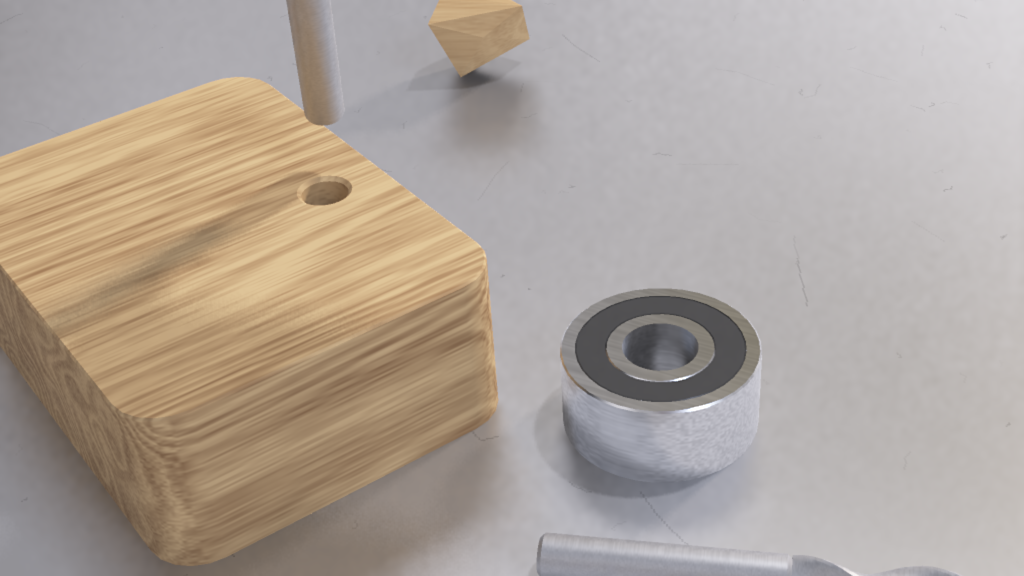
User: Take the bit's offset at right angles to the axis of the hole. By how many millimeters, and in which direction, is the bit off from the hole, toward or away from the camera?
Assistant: 6 mm away from the camera
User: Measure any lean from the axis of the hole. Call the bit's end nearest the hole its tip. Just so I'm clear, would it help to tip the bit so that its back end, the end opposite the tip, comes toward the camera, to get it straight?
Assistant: No
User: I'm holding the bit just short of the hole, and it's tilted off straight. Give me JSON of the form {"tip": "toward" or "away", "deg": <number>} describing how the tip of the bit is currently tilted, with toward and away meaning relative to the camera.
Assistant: {"tip": "away", "deg": 18}
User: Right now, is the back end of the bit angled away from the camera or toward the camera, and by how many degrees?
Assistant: Toward the camera, 18 degrees
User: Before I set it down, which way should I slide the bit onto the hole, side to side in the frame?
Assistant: Left
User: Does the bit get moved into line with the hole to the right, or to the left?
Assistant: left
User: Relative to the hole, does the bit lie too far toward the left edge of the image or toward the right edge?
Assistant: It lies too far toward the right edge.
